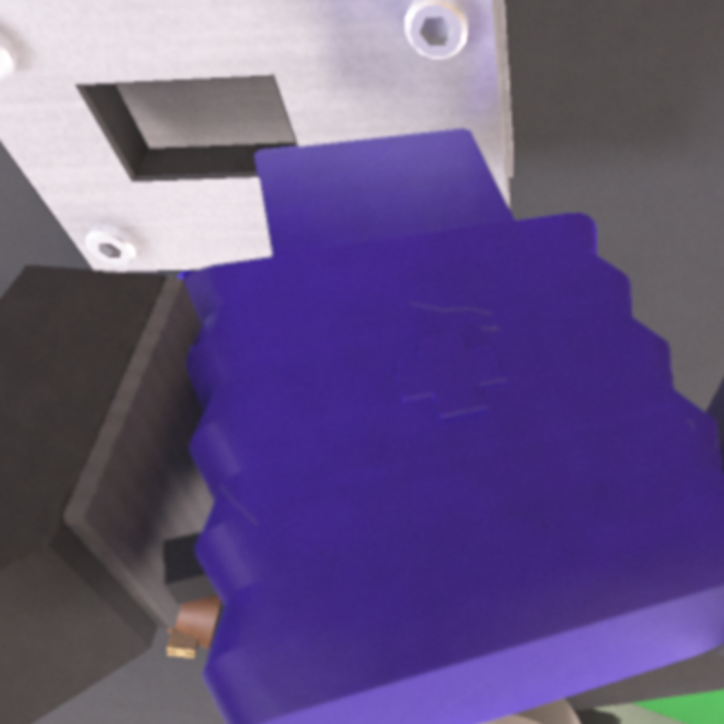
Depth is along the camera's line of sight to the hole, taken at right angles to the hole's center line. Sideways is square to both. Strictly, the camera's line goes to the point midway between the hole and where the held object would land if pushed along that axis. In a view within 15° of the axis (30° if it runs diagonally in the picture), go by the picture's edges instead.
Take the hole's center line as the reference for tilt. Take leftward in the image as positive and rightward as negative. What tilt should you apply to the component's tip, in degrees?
-16°

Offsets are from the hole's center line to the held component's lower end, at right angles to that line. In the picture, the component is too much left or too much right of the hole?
Too much right

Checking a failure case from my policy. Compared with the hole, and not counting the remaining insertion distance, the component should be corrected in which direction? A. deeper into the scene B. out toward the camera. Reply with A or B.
A

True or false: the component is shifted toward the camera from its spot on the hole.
True

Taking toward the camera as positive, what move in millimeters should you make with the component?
-11.5 mm

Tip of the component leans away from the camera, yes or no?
Yes

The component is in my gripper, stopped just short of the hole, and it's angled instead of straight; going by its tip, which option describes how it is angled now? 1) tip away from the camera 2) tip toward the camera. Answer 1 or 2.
1

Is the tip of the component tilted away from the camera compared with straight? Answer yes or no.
yes

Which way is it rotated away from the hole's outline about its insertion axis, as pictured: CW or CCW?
CW
